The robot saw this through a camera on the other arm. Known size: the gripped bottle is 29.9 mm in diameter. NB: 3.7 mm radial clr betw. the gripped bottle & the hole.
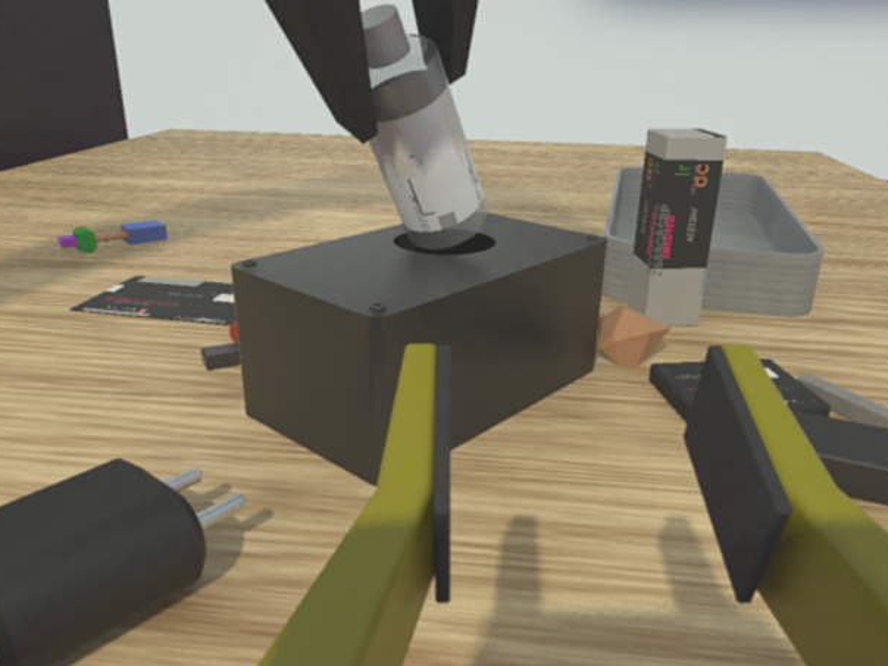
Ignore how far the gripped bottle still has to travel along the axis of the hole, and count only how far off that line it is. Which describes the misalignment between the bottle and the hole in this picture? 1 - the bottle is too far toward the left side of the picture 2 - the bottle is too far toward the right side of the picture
2

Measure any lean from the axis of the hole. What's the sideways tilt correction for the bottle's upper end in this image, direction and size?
Right, 18°

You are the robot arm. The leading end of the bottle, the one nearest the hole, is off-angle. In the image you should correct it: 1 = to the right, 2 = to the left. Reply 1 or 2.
2

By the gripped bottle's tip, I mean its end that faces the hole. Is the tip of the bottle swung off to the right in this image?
Yes.

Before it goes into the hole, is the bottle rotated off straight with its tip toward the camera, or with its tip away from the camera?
It's rotated with its tip away from the camera.
